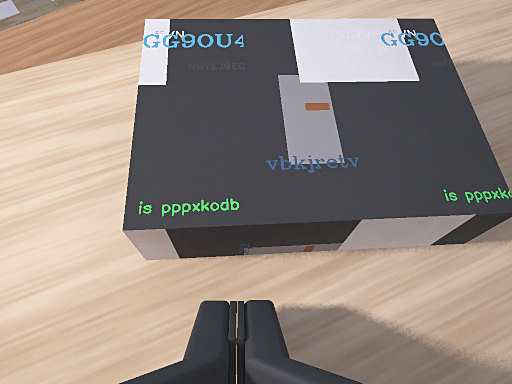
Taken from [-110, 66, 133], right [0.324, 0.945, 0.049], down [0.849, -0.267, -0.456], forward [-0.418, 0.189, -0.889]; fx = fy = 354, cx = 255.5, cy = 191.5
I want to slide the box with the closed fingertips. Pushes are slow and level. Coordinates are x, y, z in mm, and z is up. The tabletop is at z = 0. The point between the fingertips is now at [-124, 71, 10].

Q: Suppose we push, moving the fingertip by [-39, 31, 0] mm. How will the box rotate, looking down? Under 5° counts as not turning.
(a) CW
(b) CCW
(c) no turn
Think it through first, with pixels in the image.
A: The push goes from [236, 322] to [282, 195].
In the image, it goes mostly up.
The center of mass is at [301, 129]. Projected to the push's height, it's at [299, 137].
The push's line passes through the center of mass.
Pushing up, through the center of mass, slides it with almost no turn.
Answer: c
